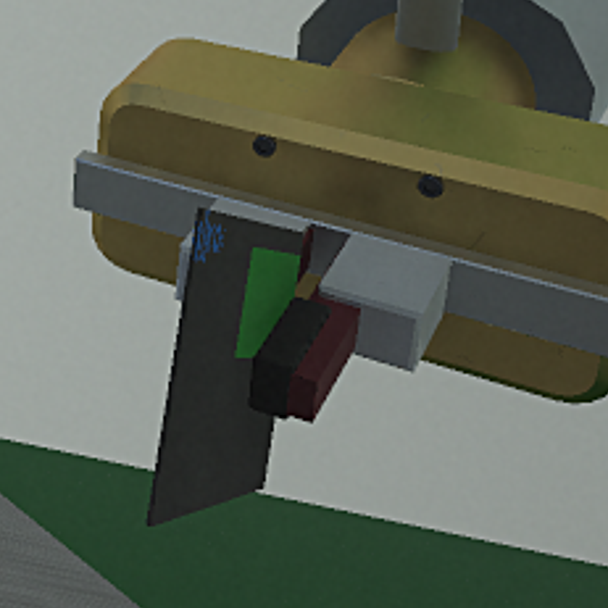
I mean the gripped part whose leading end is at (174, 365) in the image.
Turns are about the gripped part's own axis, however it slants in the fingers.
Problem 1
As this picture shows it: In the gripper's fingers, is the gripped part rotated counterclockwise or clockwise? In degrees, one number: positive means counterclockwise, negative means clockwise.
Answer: +4

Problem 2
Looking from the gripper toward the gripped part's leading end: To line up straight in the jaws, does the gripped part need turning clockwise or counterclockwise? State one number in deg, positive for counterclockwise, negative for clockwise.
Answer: +4

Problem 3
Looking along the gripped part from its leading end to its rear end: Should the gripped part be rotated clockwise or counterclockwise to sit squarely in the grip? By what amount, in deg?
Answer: 4° clockwise

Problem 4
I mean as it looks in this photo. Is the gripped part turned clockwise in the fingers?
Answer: no
